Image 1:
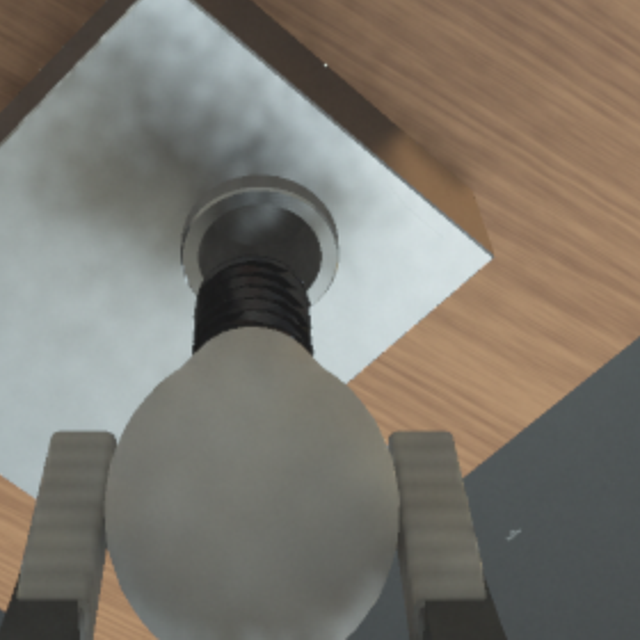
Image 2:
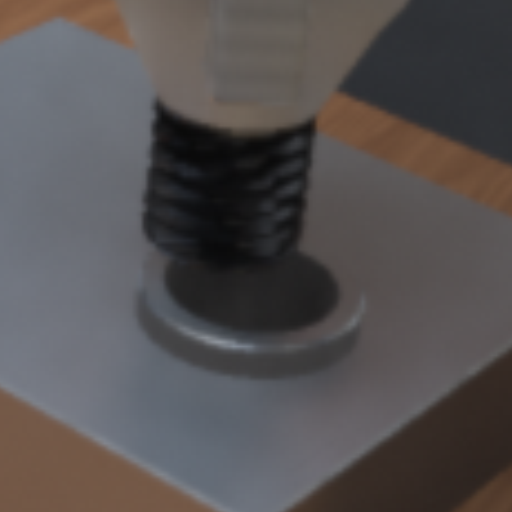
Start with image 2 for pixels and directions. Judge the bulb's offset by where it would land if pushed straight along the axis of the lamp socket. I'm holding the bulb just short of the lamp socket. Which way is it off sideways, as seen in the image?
Left.
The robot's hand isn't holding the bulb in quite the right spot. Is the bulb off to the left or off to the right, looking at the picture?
It's off to the left.
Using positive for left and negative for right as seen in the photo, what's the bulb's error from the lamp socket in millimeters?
+3.8 mm
